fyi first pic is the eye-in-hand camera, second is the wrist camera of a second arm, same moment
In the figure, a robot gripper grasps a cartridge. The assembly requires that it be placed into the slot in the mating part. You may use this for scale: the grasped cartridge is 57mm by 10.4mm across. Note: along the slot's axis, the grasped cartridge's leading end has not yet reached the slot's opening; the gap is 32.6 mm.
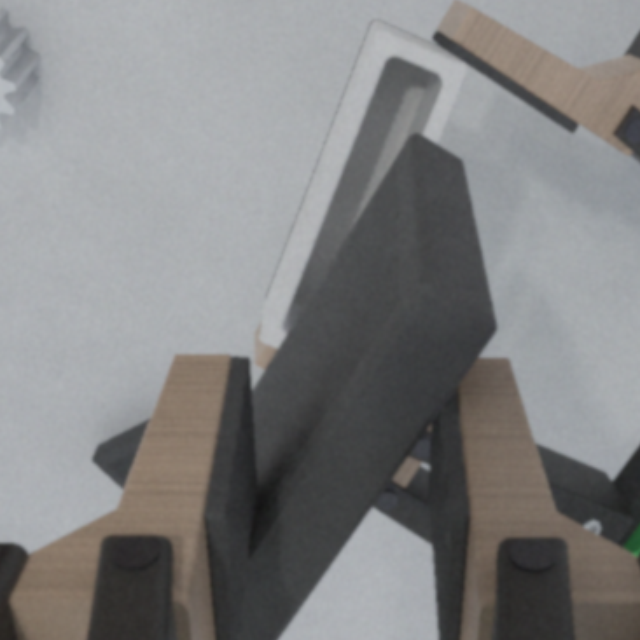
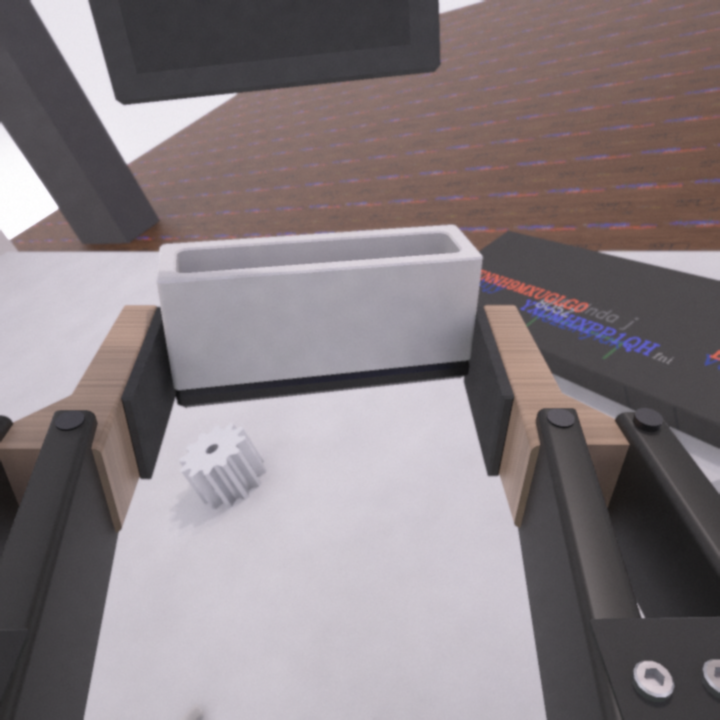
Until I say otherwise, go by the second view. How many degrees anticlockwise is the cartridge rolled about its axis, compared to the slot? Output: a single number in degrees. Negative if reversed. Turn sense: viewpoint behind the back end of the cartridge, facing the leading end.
-9

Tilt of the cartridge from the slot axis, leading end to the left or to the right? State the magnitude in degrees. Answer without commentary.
Right, 6°

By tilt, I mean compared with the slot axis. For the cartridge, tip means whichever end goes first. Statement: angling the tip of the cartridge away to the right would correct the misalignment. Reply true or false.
false

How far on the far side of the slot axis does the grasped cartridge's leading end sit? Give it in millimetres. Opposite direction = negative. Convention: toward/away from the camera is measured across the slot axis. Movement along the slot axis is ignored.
-0.7

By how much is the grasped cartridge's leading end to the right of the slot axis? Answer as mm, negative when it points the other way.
-6.5

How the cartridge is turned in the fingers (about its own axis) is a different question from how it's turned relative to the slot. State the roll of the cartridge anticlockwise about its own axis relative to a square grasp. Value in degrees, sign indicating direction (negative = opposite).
-30

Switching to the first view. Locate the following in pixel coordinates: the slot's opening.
[359, 209]

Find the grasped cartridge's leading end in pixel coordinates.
[351, 286]

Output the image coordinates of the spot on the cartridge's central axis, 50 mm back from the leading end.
[340, 419]

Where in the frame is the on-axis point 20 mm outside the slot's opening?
[363, 233]

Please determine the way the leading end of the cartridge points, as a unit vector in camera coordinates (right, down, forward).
[-0.01, -0.48, 0.88]

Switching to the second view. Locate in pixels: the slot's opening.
[320, 250]

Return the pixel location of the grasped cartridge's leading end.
[279, 84]

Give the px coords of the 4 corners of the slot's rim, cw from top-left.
[176, 249], [446, 230], [463, 251], [175, 273]

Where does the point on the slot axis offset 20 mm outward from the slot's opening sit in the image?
[317, 153]

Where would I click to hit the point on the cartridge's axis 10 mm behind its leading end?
[270, 22]

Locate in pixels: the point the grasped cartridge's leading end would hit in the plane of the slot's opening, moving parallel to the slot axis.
[288, 252]

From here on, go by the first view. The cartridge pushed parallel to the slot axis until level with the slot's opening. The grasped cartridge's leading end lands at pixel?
[347, 240]

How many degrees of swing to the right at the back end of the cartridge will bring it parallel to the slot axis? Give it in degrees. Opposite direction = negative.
3

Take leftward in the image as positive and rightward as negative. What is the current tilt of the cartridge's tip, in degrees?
-3°
